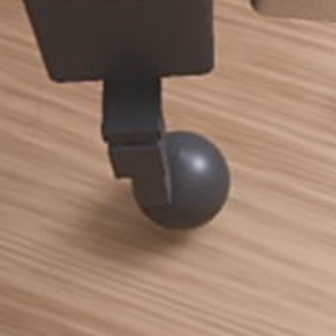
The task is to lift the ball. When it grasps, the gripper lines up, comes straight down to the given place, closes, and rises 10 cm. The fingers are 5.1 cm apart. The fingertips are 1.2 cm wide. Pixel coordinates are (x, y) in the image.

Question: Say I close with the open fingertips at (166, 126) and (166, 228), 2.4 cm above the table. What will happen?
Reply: It's held firmly, and lifts cleanly.
